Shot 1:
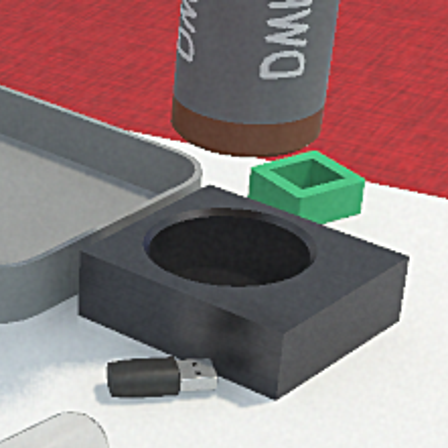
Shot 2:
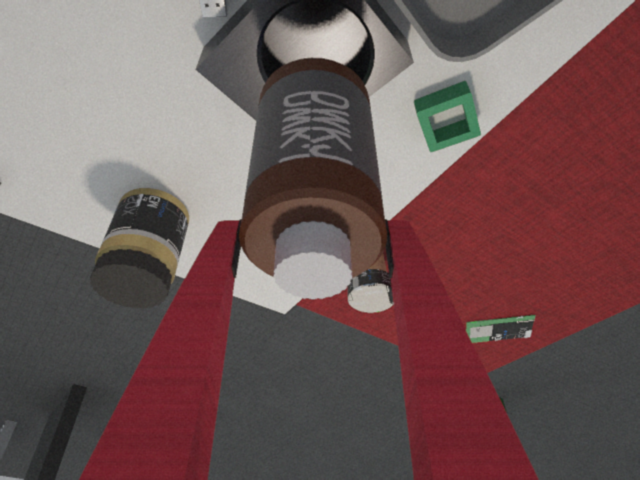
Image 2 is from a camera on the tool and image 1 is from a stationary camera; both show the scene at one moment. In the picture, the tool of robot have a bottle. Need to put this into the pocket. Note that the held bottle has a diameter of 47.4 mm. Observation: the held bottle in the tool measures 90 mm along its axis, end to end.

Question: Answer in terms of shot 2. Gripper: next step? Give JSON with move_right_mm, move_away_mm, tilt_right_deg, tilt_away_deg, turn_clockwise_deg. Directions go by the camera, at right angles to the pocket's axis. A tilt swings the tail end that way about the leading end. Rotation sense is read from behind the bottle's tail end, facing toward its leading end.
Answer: {"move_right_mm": 0.2, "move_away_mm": -1.3, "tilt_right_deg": 0, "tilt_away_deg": -1, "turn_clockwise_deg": 0}
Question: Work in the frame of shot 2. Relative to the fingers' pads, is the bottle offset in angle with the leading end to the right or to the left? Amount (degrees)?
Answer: 0°
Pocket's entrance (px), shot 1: (229, 245)
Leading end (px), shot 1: (244, 129)
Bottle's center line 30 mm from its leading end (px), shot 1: (255, 36)
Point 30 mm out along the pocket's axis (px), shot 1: (237, 160)
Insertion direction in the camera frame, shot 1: [0.02, 0.79, 0.61]
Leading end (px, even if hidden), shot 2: (314, 107)
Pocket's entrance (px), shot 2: (315, 59)
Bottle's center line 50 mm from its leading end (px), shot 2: (313, 186)
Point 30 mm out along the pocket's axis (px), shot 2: (315, 91)
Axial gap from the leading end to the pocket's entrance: 40 mm
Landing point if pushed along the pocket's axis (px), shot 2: (315, 61)
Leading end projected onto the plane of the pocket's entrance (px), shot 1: (233, 246)
